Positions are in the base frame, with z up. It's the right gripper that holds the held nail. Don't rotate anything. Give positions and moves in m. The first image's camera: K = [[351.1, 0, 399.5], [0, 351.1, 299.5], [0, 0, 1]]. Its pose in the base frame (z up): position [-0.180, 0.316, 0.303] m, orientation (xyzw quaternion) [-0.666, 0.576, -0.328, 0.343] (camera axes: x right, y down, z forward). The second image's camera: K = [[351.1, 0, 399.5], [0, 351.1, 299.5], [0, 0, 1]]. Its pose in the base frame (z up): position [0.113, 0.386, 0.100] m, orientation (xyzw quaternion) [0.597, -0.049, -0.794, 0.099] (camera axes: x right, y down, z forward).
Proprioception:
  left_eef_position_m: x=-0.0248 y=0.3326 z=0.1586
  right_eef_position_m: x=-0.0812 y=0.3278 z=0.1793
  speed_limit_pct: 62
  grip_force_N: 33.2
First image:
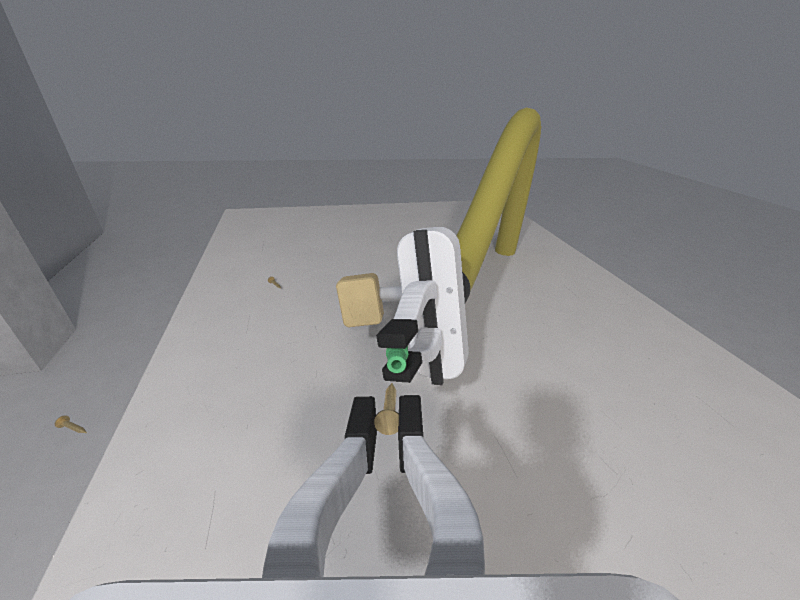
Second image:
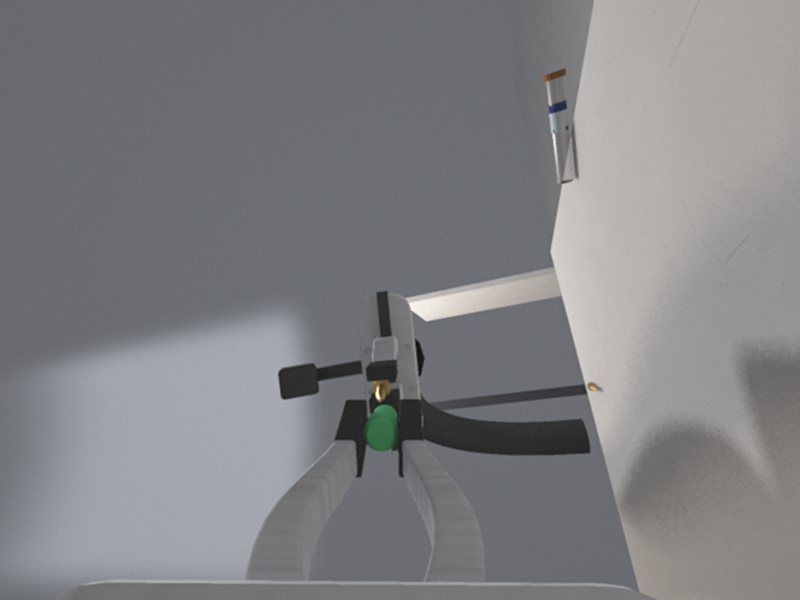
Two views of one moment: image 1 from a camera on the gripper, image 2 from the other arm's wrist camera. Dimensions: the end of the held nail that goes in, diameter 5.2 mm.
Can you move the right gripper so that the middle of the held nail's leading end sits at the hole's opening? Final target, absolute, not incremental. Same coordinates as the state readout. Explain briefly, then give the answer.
Now at x=-0.0812 y=0.3278 z=0.1793
Move by x=0.0254 y=0.0006 z=-0.0113
x: -0.0812 + 0.0254 = -0.0558
y: 0.3278 + 0.0006 = 0.3284
z: 0.1793 - 0.0113 = 0.1680
Final answer: x=-0.0558 y=0.3284 z=0.1680
